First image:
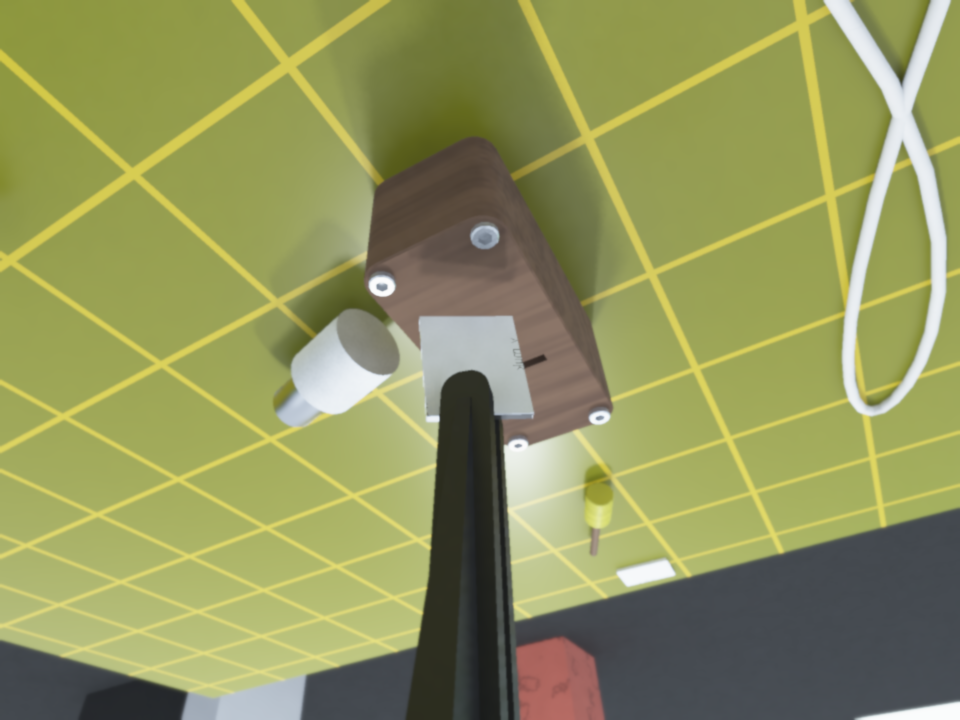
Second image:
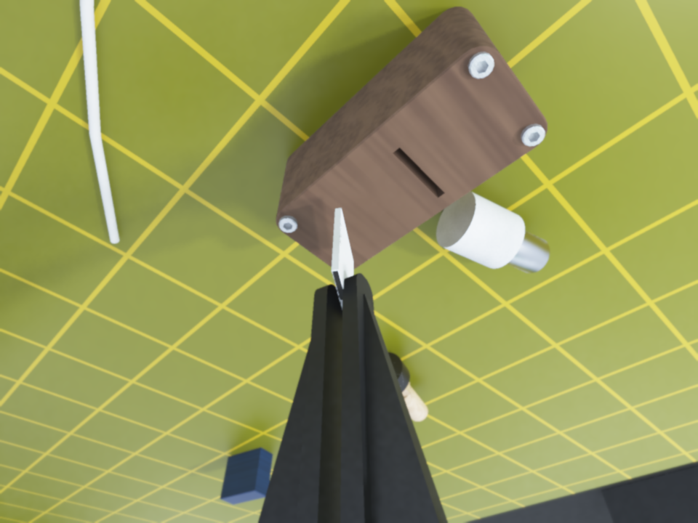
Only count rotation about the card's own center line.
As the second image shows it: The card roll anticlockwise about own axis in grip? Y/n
no
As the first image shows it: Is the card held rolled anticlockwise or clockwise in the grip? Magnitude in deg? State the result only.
clockwise, 19°
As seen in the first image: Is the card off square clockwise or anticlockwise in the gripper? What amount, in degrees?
clockwise, 19°
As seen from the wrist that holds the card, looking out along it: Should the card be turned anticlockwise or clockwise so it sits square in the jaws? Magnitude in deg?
anticlockwise, 19°
